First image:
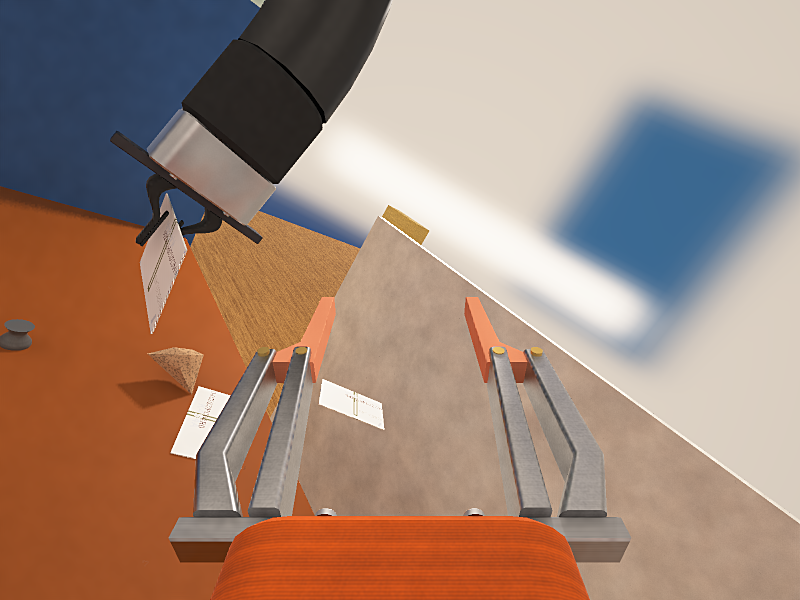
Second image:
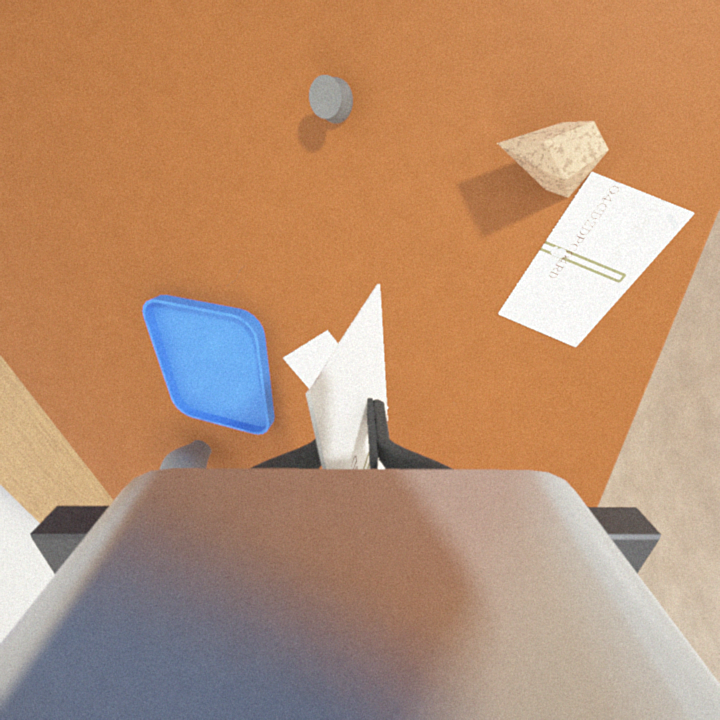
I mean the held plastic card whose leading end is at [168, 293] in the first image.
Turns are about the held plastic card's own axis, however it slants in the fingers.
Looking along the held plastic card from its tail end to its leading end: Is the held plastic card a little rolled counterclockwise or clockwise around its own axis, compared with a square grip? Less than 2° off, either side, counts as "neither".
Clockwise
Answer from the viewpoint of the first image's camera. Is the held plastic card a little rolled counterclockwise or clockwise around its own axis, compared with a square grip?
Counterclockwise
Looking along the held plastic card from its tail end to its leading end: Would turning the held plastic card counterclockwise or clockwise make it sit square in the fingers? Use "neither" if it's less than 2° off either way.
Counterclockwise
